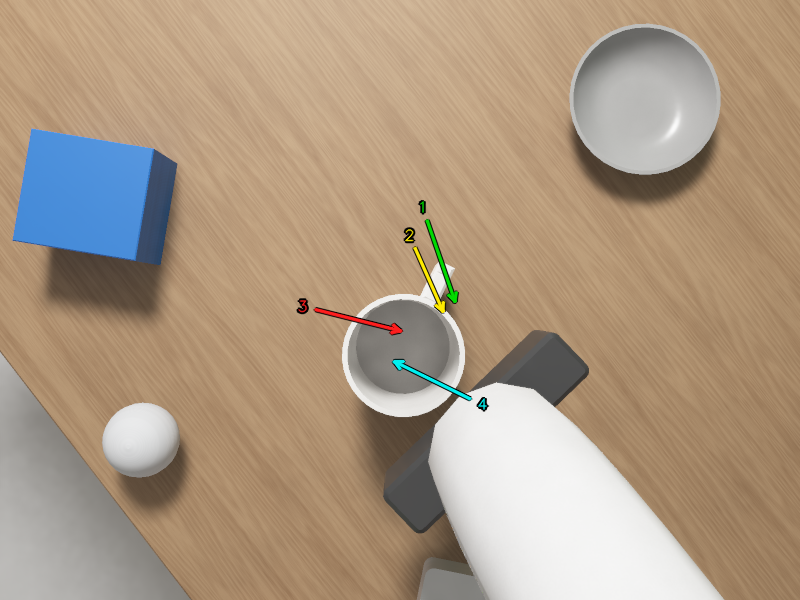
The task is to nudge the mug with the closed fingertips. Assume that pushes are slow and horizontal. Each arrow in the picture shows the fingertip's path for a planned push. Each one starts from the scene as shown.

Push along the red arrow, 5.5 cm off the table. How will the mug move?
It slides, and turns clockwise by about 20° (seen from above).

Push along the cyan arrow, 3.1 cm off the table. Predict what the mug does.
It slides, and turns clockwise by about 25° (seen from above).

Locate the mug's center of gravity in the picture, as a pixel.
(406, 342)
